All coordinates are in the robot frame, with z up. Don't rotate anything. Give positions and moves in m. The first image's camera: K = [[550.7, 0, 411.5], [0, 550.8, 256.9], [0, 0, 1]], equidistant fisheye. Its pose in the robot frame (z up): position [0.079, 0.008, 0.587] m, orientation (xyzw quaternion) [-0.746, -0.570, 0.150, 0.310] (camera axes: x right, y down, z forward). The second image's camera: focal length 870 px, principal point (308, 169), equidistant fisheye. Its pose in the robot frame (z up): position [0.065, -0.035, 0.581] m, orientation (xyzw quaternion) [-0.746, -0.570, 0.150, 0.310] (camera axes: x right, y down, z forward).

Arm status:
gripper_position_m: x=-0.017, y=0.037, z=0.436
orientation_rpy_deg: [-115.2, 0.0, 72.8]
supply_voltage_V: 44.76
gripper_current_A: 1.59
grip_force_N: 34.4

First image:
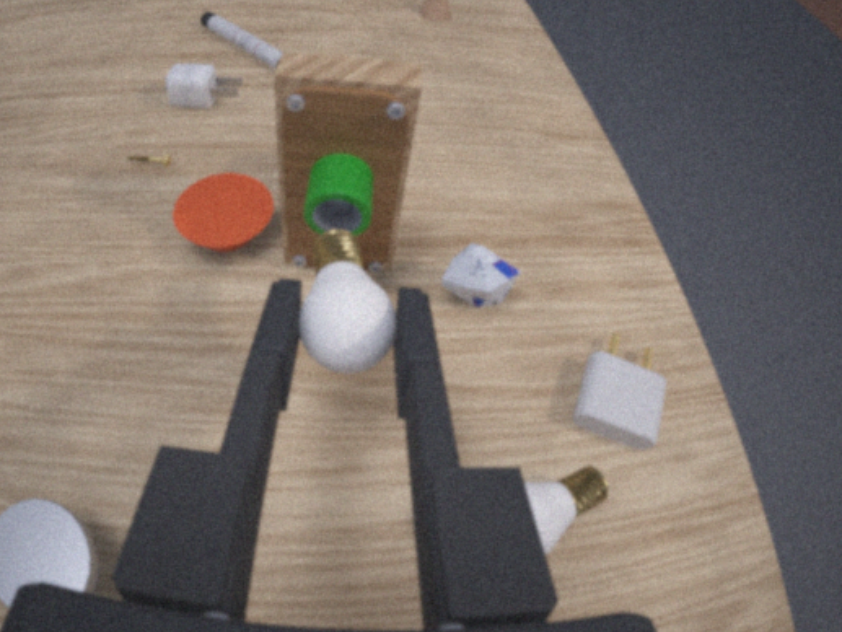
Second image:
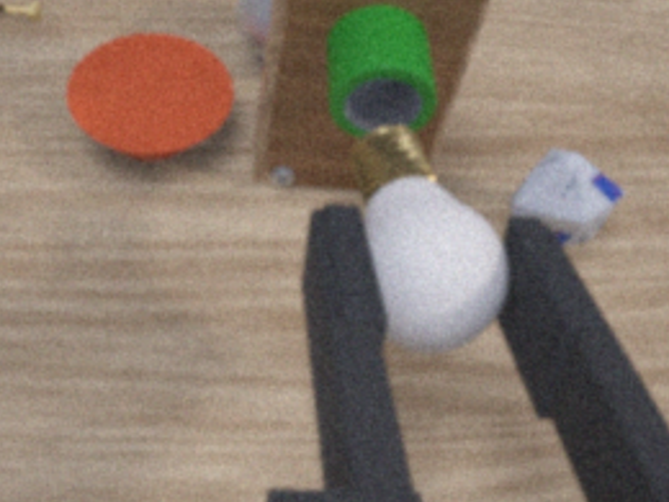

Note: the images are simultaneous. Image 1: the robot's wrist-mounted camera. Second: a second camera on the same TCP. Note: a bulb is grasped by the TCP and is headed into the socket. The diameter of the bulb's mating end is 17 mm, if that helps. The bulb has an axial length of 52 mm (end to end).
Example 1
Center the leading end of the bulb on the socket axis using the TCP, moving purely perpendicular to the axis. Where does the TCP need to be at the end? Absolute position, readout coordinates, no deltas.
x=-0.017, y=0.037, z=0.439
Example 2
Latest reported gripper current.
1.59 A
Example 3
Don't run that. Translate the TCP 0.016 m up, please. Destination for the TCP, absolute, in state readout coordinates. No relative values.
x=-0.017, y=0.037, z=0.452
